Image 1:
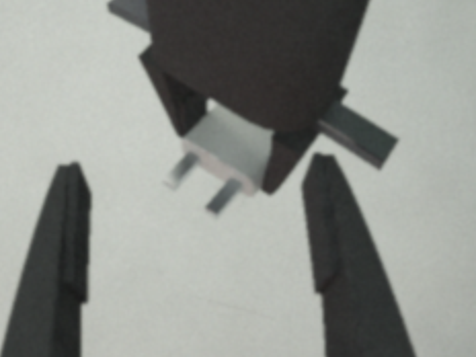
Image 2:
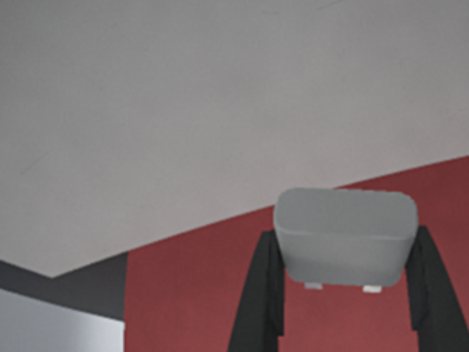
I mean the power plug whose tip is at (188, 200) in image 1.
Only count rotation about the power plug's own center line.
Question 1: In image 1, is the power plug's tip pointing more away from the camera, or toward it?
toward
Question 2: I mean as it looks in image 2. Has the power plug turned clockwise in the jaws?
yes
